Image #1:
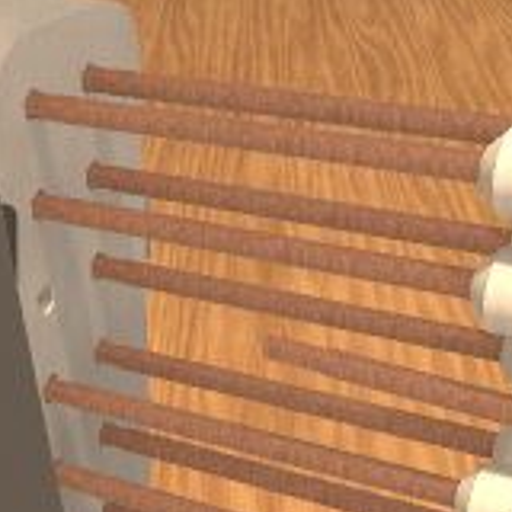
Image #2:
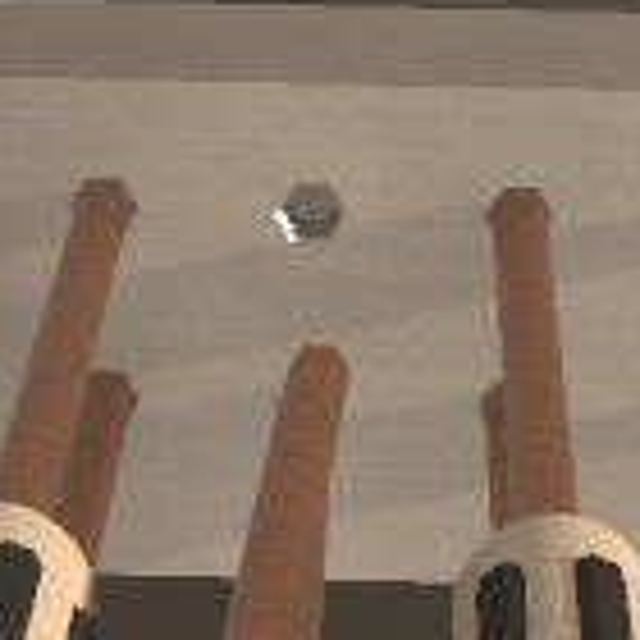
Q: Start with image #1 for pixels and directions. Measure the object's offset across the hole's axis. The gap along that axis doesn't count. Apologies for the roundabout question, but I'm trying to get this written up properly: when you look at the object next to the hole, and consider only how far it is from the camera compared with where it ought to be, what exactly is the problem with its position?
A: It's too close to the camera

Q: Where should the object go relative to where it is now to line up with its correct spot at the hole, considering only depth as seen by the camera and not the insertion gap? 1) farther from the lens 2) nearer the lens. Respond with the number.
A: 1

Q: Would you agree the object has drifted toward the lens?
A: Yes

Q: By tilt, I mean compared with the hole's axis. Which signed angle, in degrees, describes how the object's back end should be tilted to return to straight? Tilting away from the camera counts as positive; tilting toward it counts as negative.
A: -2°

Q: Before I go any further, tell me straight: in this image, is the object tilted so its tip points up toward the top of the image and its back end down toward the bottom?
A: Yes

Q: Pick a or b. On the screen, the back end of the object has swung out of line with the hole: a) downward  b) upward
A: a
